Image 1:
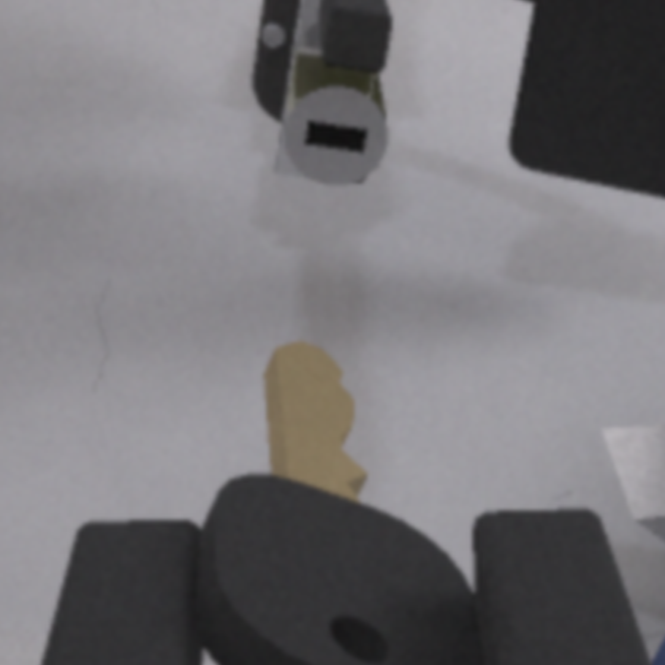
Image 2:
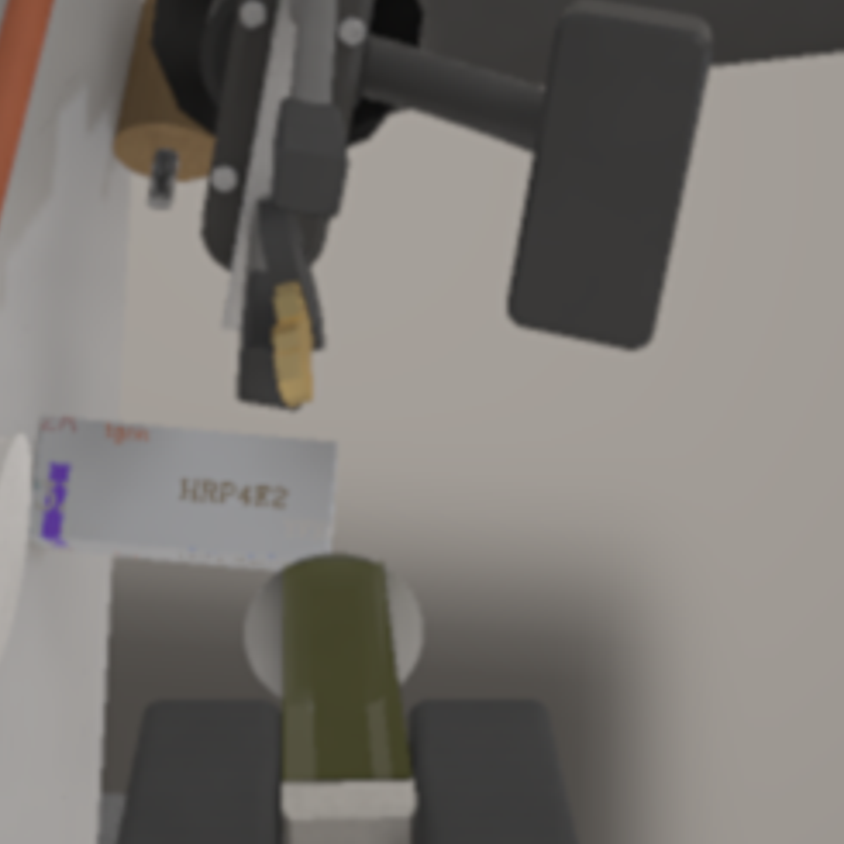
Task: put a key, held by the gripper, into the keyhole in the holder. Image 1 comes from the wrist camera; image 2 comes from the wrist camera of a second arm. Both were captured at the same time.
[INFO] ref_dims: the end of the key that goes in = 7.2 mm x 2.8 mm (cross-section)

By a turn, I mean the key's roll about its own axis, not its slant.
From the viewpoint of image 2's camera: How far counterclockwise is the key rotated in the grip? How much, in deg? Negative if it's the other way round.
+26
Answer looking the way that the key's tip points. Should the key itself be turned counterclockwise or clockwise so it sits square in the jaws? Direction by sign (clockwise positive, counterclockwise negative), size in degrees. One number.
-26
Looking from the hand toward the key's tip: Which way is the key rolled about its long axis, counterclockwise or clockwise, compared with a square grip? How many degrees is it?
26° clockwise
